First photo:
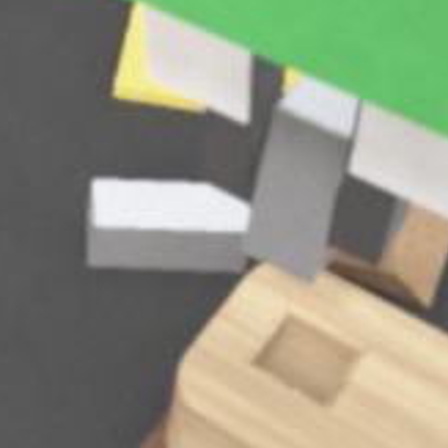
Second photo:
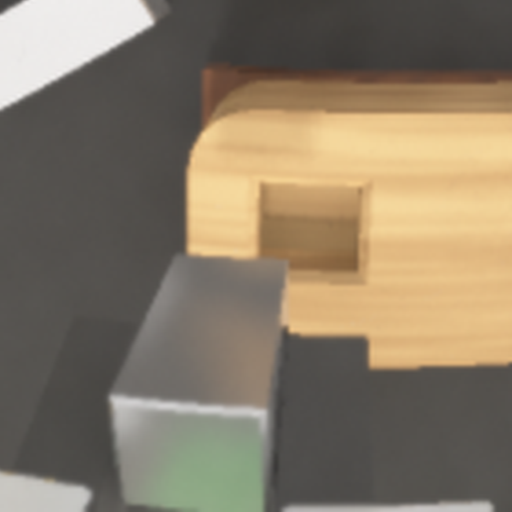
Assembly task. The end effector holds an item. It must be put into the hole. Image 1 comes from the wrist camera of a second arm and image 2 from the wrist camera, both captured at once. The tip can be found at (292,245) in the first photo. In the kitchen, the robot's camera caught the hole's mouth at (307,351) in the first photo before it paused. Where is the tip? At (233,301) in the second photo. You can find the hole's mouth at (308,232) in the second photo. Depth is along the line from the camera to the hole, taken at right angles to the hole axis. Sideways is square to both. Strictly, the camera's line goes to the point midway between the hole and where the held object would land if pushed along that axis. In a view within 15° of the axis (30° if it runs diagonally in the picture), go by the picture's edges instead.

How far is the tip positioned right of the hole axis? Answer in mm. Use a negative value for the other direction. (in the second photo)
-9.2
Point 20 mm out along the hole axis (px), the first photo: (327,293)
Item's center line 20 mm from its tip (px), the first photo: (312,176)
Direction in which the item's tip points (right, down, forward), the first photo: [-0.05, 0.71, 0.71]
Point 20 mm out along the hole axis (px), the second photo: (303,281)
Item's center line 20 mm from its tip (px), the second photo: (214,370)
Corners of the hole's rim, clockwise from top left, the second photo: (258,184), (361,189), (357,276), (256,272)
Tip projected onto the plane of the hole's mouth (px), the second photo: (252,230)
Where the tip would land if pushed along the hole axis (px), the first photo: (268,330)
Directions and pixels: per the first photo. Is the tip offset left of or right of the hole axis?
Left
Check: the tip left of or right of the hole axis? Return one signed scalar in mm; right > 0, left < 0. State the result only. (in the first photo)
-9.0
